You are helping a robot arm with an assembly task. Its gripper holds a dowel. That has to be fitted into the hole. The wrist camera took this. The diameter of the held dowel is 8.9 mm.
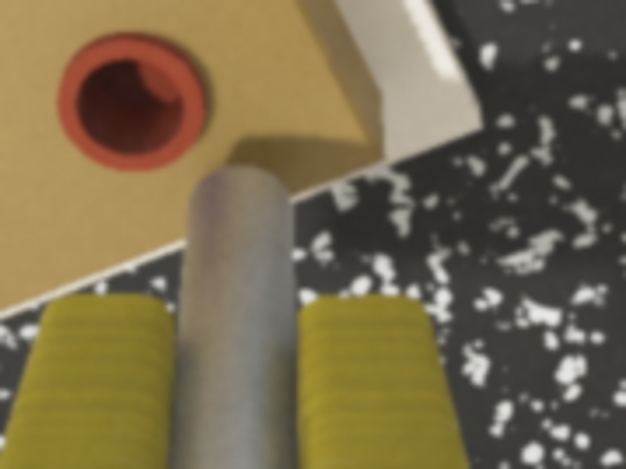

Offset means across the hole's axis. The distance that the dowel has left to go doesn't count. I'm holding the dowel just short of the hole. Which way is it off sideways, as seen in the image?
Right.
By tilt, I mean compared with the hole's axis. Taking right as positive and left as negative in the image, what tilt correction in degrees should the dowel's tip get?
3°
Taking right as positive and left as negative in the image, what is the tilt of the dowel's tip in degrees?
-3°
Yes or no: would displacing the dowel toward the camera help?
Yes
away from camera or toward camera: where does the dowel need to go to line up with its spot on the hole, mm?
toward camera, 6 mm
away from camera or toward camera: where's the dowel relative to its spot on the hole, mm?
away from camera, 6 mm
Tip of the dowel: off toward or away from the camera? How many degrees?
Toward, 3°
